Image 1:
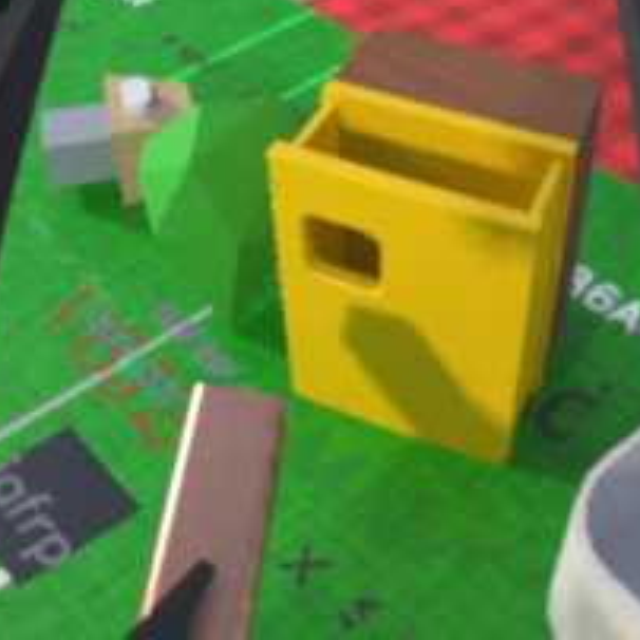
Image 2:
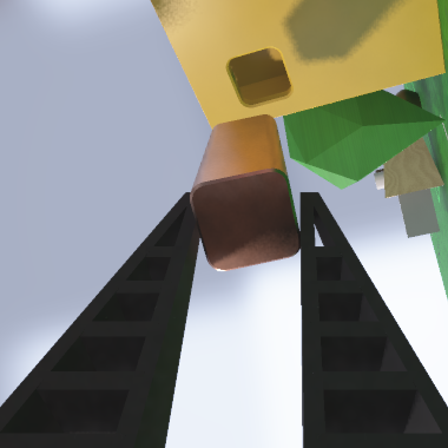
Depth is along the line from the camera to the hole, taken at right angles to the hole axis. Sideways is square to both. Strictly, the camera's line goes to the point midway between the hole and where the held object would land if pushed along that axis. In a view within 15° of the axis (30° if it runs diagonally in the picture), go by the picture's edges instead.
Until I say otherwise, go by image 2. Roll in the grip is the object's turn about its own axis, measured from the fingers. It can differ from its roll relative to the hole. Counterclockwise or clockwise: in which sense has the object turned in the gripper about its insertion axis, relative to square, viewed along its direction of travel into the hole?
Counterclockwise

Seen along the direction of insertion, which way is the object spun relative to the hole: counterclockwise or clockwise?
It's spun clockwise.

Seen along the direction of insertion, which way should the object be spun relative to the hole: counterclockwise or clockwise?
It should be spun counterclockwise.

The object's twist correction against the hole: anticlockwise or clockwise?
The twist correction is anticlockwise.

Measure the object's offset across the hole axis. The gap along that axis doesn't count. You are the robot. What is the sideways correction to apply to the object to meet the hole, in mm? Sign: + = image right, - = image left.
+1.1 mm

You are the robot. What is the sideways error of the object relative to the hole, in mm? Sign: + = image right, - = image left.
-1.1 mm

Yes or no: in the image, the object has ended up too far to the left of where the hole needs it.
Yes

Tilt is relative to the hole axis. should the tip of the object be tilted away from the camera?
no

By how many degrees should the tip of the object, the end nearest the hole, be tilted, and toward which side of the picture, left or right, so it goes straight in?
2° to the right

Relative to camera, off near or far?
Near

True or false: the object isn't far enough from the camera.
True

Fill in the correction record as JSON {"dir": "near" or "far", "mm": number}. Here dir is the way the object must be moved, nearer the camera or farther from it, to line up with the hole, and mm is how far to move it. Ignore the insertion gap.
{"dir": "far", "mm": 1.7}
